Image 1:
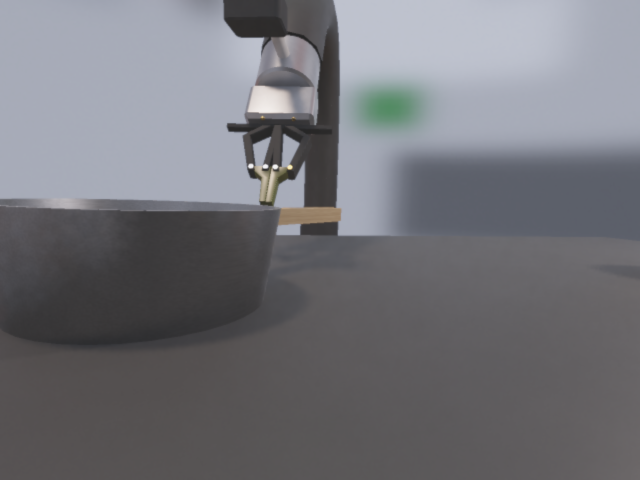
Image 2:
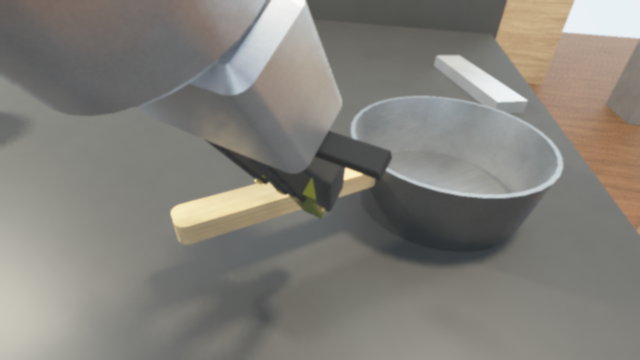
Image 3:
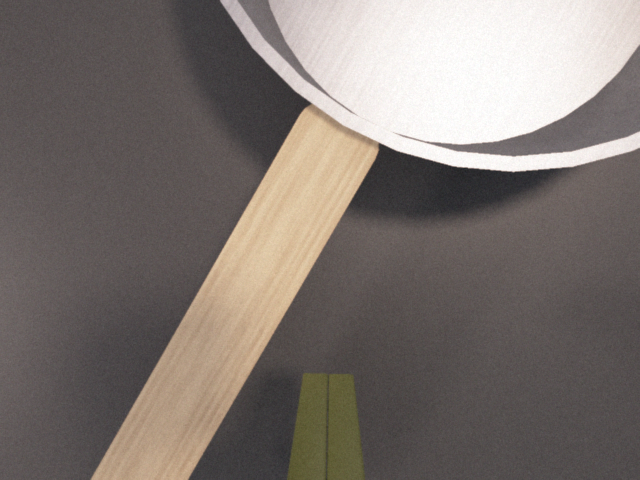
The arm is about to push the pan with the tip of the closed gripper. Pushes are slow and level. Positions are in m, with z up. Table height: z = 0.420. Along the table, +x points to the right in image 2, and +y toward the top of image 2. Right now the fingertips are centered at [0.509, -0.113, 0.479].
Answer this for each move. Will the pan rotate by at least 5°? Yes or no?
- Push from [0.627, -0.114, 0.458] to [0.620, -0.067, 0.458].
No
